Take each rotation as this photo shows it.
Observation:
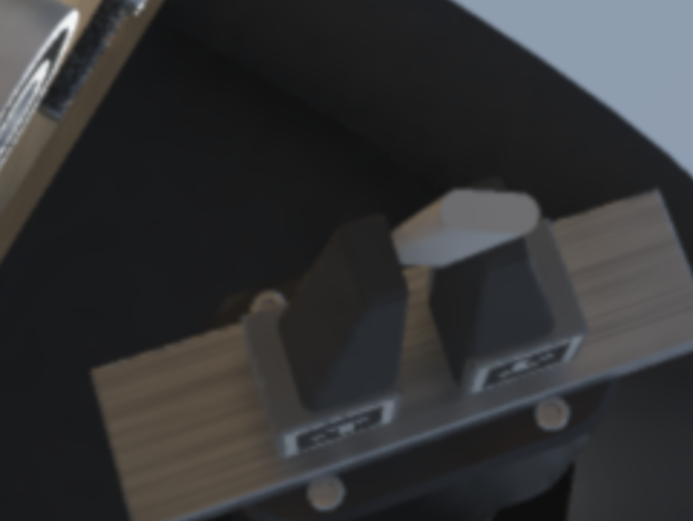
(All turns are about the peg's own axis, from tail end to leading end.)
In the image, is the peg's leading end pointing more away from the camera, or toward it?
Toward

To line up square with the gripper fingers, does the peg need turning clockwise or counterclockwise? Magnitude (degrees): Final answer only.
21° counterclockwise
